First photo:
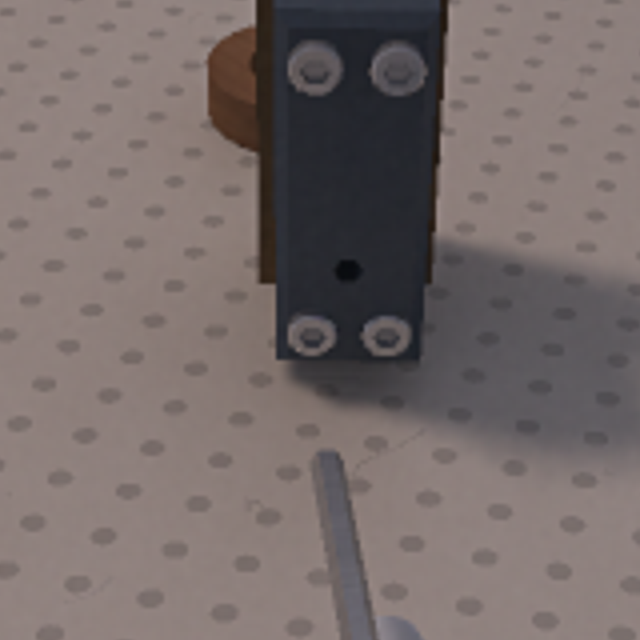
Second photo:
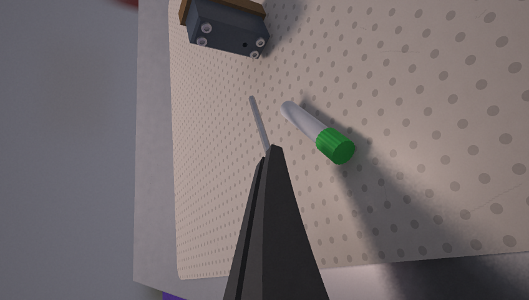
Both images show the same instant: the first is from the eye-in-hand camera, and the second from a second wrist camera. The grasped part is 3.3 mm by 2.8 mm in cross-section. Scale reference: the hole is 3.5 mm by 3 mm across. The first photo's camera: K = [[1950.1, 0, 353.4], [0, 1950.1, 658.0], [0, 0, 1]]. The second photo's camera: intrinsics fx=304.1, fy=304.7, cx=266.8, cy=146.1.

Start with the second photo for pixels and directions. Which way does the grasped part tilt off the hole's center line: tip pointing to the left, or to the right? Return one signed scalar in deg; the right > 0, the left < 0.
+1
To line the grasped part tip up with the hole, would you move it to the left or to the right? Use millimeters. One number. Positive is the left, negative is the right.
-6.3
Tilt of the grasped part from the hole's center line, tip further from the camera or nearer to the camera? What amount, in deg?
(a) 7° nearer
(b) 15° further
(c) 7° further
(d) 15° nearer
c
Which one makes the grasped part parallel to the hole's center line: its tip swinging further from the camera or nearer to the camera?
nearer
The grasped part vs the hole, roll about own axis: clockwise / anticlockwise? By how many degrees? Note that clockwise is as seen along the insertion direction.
Hard to tell from this view: somewhere between 7° clockwise and 30° anticlockwise. I'd look again from closer, or from another side.
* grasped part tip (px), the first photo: [326, 460]
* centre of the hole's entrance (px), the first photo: [348, 271]
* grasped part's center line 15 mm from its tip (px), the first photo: [342, 550]
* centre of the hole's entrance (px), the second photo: [244, 44]
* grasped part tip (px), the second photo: [251, 97]
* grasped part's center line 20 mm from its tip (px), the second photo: [259, 123]
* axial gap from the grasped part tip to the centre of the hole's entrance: 42.6 mm
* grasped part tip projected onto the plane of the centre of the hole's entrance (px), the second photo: [234, 46]
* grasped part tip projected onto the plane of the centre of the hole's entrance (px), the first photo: [323, 227]
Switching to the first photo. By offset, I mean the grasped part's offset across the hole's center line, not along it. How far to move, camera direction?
5.8 mm away from the camera.
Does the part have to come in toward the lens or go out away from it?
out
